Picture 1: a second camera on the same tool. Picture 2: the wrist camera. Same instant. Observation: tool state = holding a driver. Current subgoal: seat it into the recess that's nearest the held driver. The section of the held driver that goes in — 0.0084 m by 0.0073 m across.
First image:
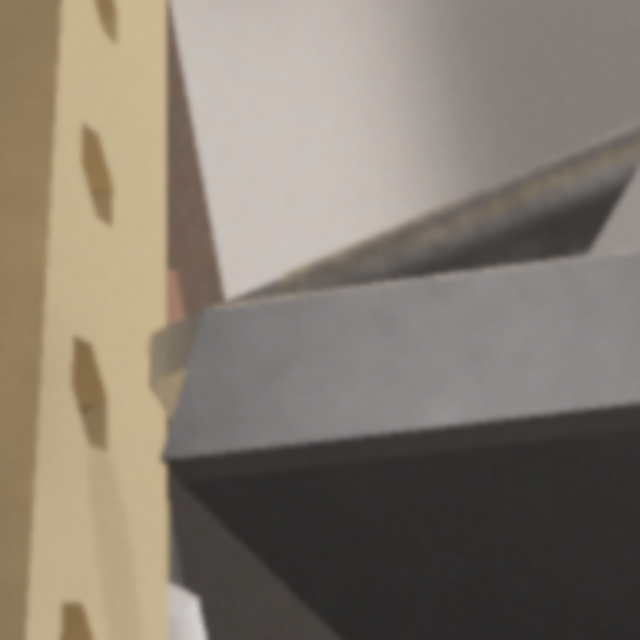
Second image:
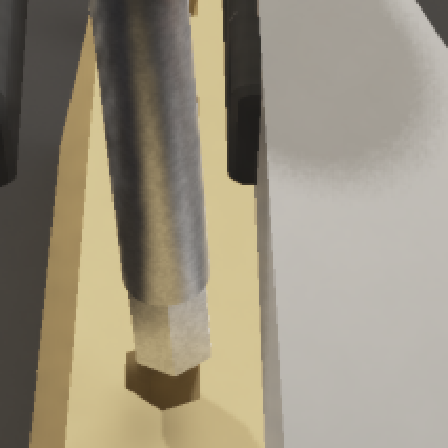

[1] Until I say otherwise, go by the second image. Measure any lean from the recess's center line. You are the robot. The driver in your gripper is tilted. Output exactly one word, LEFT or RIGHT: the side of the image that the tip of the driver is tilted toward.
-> RIGHT
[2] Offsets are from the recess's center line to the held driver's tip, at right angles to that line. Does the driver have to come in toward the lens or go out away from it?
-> out
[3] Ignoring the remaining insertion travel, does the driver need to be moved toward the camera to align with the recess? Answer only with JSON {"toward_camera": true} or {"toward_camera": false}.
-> {"toward_camera": false}
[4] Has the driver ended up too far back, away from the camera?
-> No
